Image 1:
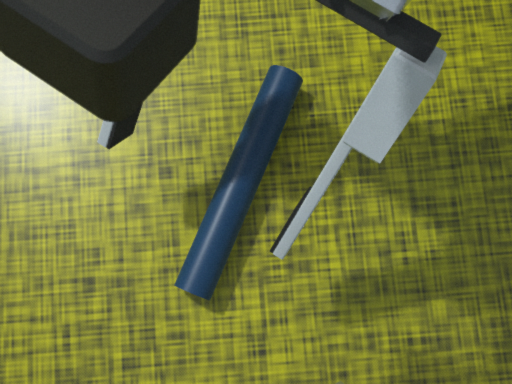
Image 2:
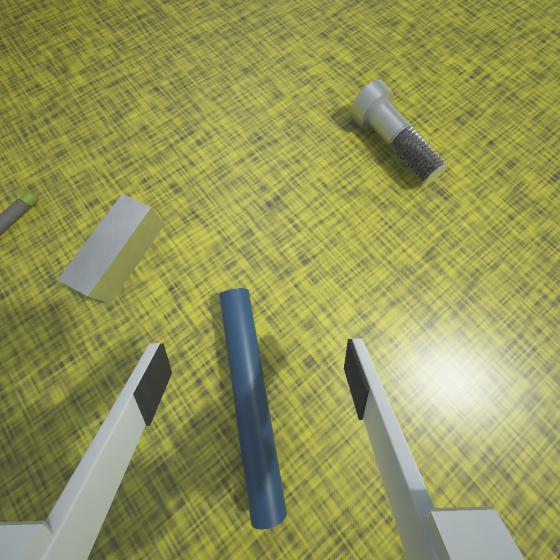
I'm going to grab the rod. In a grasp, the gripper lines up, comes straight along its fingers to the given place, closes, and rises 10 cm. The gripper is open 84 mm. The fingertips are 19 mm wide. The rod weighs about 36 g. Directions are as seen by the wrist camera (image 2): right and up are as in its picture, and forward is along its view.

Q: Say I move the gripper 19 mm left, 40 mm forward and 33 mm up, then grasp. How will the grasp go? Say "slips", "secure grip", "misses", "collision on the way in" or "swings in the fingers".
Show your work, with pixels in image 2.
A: Open fingertips: [164, 286] and [299, 283]
Their height above the table: 23 mm
Way in: clear.
The fingers overlap it by 5 mm from their tips.
They meet a corner or a slope.
That's too steep for friction to hold.
Answer: slips

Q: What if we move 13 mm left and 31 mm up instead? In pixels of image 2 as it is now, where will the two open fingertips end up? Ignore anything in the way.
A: [141, 293] and [318, 289]
